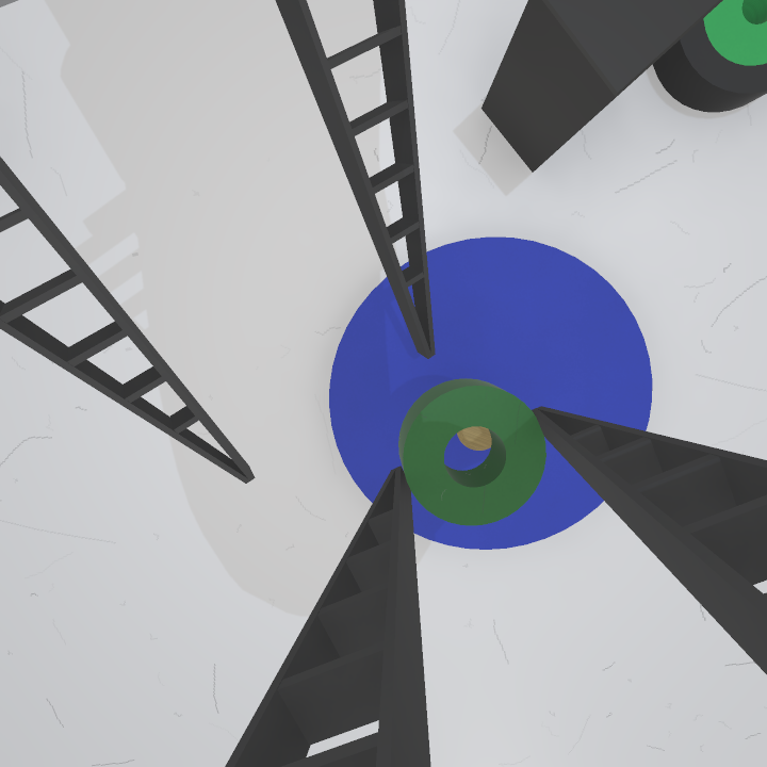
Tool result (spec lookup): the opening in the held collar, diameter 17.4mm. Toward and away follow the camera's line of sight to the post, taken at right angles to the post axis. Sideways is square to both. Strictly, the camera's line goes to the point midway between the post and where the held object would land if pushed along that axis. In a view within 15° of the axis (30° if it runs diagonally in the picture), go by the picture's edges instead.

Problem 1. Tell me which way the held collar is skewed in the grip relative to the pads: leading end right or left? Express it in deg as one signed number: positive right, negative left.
-6

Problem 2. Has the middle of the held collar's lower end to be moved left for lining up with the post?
No

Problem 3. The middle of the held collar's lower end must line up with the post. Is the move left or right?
Right

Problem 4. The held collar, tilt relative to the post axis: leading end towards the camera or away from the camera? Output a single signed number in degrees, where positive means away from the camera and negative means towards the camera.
0

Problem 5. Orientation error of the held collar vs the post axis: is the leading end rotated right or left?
Left

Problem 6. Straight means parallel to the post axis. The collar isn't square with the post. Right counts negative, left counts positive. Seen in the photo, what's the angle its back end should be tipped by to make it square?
6°
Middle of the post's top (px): (480, 430)
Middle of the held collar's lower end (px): (463, 443)
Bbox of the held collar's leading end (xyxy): [398, 378, 527, 505]
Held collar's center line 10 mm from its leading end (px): (471, 452)
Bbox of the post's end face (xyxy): [462, 413, 498, 447]
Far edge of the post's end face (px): (487, 445)
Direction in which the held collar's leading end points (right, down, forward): [-0.06, -0.15, 0.99]
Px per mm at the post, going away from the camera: 3.1
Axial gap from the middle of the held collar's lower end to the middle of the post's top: 4.6 mm
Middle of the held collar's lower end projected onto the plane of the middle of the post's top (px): (461, 438)
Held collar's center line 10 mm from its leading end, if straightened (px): (468, 454)
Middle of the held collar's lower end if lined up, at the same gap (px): (483, 434)
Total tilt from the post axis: 6°
